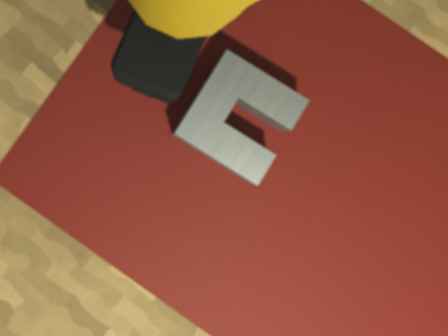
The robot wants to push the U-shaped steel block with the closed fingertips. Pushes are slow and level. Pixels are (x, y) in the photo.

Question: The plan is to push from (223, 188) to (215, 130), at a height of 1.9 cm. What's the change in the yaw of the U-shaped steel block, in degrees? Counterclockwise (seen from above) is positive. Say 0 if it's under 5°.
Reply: -13
